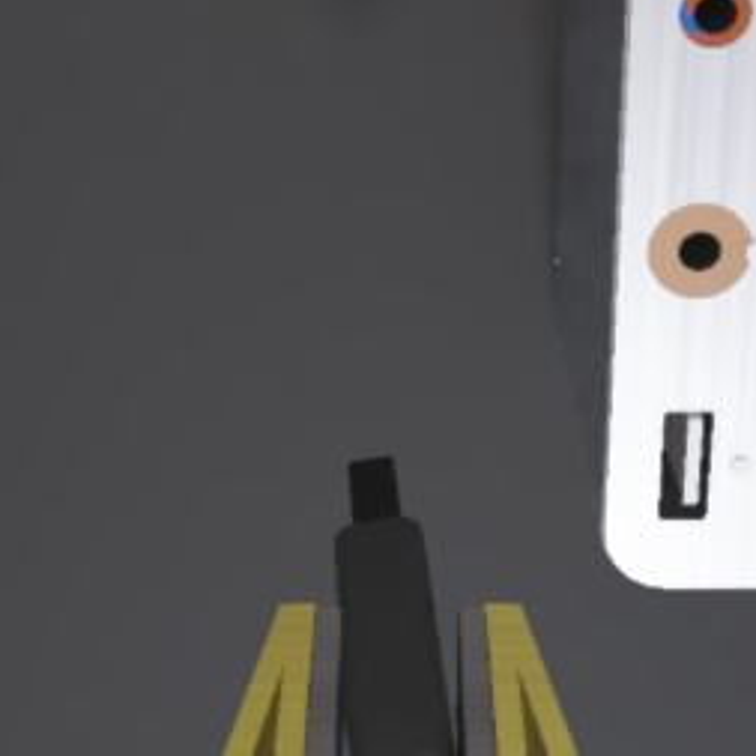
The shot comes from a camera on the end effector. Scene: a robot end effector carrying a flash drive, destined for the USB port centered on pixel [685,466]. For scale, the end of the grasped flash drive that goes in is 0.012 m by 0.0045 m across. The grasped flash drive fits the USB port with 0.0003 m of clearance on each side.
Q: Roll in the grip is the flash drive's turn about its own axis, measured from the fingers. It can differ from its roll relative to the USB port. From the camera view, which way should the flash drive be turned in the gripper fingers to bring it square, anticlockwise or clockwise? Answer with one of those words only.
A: clockwise
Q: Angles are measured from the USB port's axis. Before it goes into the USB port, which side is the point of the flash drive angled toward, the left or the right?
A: It's angled toward the left.
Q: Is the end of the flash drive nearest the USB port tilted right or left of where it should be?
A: left
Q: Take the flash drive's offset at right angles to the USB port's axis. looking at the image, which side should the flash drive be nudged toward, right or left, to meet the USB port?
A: right
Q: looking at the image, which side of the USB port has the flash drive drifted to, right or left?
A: left
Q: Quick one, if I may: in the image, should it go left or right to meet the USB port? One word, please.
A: right
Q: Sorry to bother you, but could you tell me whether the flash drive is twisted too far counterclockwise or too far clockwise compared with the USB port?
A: Counterclockwise
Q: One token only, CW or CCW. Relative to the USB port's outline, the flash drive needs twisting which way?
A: CW
